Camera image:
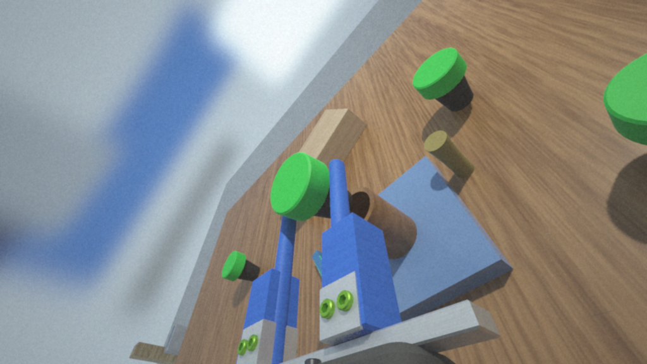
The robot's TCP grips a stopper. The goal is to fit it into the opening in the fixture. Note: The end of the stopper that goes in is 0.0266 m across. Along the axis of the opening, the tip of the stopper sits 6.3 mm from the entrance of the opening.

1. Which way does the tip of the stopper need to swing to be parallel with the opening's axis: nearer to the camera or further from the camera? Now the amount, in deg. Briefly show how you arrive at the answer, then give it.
Tip at (340, 204)
30 mm back along its center line: (304, 189)
If it were straight, that would be at (304, 182)
The difference has a component of 3.2 px nearer to the camera
At about 0.67 px/mm, that's 3.2 / 0.67 = 4.8 mm
Its rear end leans asin(4.8 / 30) = 9° that way, so its tip points further from the camera
=> 9 degrees nearer
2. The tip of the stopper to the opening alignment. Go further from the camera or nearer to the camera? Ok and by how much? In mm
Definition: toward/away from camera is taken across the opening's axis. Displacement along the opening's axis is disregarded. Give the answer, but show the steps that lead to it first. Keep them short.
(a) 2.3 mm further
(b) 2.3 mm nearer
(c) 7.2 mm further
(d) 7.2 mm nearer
Tip at (340, 204), opening at (353, 210)
Gap along the axis ≈ 6.3 mm
Pushed straight in, it lands at (347, 208)
Its miss has a component of 6.4 px further from the camera
Scale that way ≈ 0.89 px/mm
Offset = 6.4 / 0.89 = 7.2 mm
=> d
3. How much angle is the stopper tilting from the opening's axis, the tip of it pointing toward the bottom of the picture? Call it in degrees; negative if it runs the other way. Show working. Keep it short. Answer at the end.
Tip at (340, 204)
30 mm back along its center line: (304, 189)
If it were straight, that would be at (304, 182)
The difference has a component of 5.7 px toward the bottom of the picture
At about 1.69 px/mm, that's 5.7 / 1.69 = 3.4 mm
Its rear end leans asin(3.4 / 30) = 7° that way, so its tip points toward the top of the picture
=> -7
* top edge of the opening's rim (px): (364, 192)
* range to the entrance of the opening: 16.8 cm
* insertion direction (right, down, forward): [0.76, 0.48, 0.44]
